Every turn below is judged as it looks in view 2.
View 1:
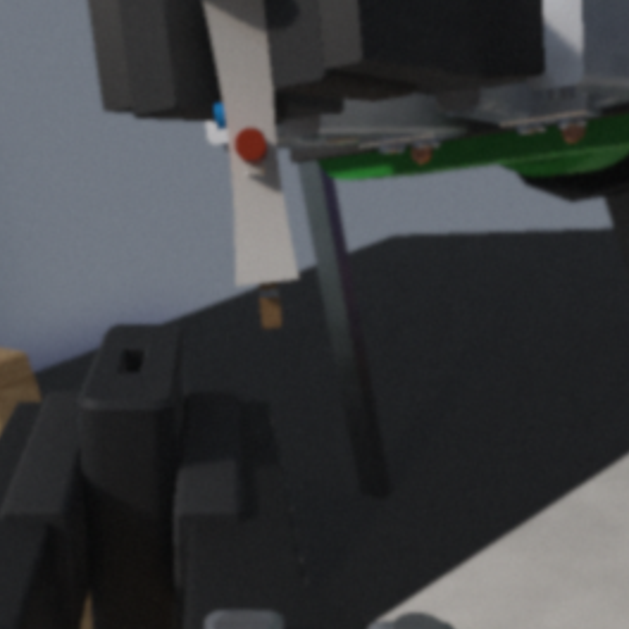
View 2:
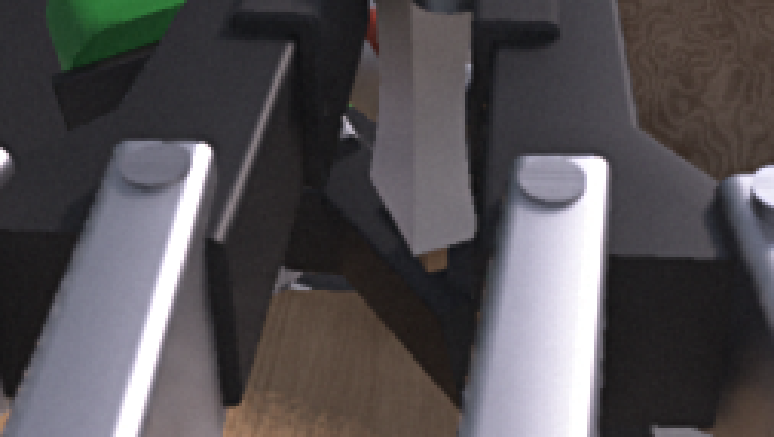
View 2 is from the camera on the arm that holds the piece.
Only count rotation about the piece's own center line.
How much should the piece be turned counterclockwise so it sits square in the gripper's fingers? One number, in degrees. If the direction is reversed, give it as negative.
-26
